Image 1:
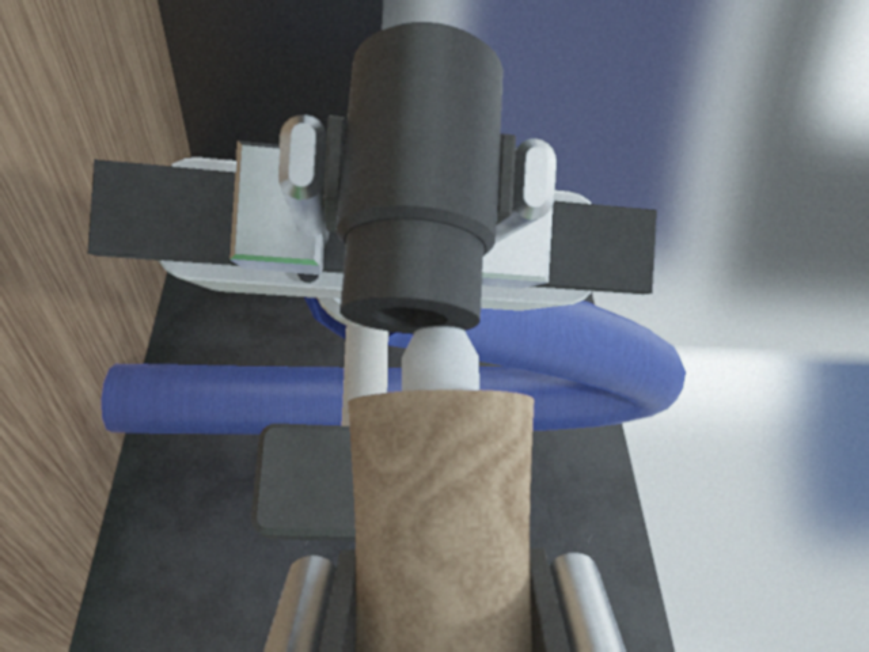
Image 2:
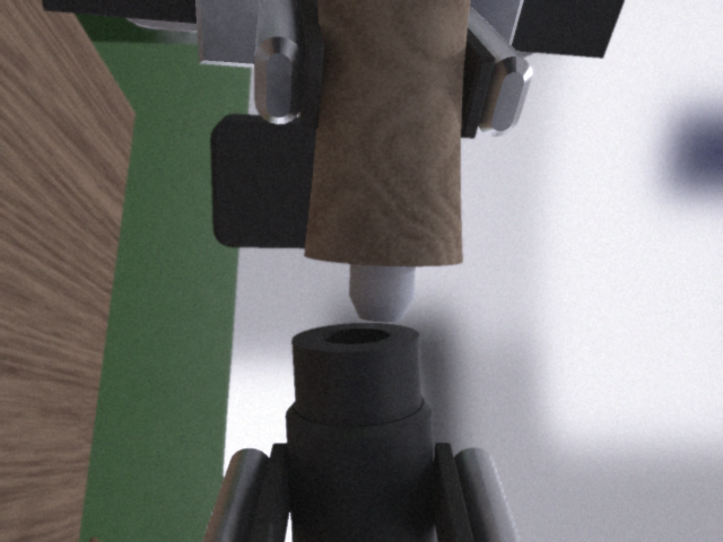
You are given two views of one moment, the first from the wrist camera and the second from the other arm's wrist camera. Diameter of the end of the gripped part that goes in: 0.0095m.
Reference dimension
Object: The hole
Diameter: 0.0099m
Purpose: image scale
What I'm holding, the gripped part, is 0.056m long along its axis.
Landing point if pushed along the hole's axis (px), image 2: (381, 331)
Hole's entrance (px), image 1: (410, 317)
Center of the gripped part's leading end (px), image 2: (380, 317)
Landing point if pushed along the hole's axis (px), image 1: (440, 317)
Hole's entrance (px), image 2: (355, 335)
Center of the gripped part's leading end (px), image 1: (439, 333)
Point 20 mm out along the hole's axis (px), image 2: (350, 194)
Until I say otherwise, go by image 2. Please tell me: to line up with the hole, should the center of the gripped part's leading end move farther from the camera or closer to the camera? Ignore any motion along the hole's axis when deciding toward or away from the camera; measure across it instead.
Closer
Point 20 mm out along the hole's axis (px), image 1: (398, 476)
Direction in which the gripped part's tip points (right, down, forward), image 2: [-0.04, 0.99, 0.12]
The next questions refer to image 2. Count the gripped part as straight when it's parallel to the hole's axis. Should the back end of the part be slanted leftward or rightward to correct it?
It should be slanted leftward.
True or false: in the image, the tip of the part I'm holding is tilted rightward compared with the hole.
False
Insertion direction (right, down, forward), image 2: [0.04, 0.99, 0.11]
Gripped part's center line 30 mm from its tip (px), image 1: (442, 585)
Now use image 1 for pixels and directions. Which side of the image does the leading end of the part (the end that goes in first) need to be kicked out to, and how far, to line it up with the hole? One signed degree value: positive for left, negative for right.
-4°
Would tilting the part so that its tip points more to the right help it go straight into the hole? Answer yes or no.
yes
